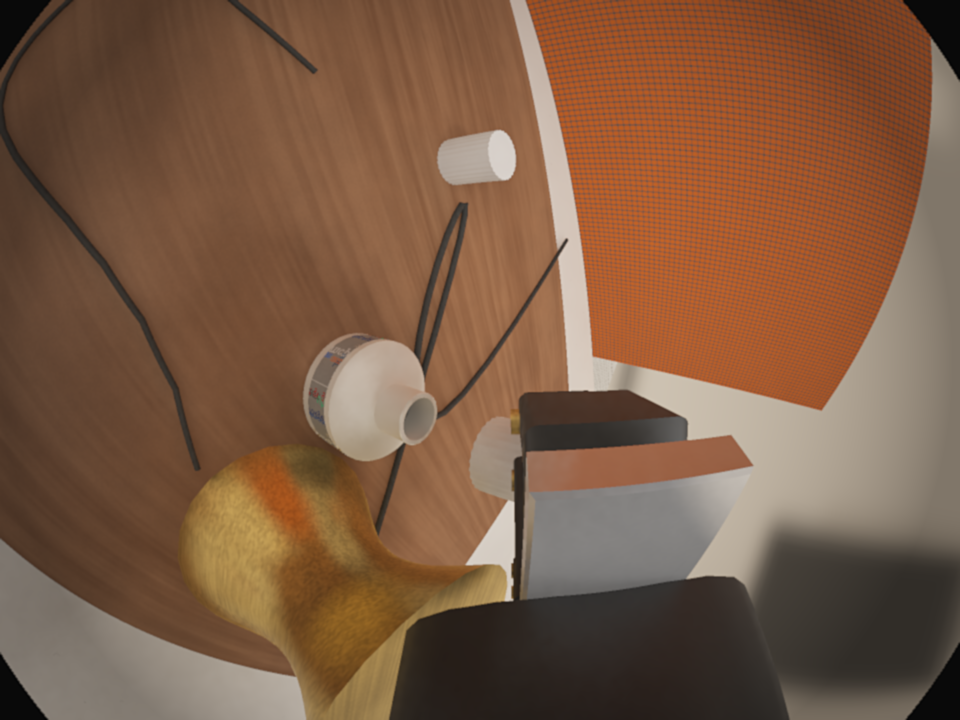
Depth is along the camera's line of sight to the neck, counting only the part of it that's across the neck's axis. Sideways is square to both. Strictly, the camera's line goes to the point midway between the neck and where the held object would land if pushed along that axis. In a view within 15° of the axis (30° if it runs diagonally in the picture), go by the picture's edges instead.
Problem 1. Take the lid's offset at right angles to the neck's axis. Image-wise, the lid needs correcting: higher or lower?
Higher

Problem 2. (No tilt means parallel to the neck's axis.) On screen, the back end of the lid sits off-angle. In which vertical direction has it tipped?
Up

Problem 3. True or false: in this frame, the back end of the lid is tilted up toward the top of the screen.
True

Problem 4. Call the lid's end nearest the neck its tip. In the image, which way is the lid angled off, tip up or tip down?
Tip down

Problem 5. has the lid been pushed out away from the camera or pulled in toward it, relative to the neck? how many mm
pushed out away from the camera, 6.3 mm

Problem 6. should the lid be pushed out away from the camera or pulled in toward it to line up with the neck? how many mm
pulled in toward the camera, 6.3 mm

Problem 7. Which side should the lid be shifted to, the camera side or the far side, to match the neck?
The camera side, 6.3 mm.

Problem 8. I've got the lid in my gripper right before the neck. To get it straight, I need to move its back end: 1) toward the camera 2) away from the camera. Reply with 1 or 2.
2

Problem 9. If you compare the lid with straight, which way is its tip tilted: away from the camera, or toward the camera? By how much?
Away from the camera, 4 degrees
